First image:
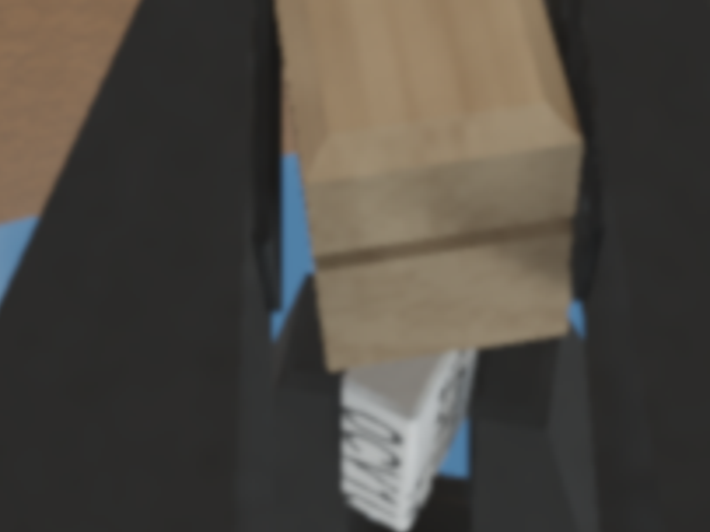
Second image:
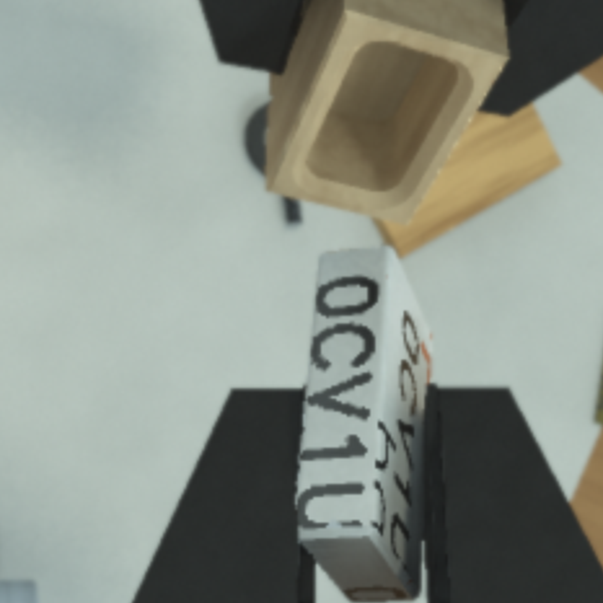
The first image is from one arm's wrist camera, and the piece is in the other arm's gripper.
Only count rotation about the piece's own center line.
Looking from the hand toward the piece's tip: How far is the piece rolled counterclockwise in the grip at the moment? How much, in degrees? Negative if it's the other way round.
17
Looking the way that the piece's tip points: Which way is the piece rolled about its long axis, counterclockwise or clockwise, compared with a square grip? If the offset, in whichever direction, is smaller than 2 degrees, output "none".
counterclockwise
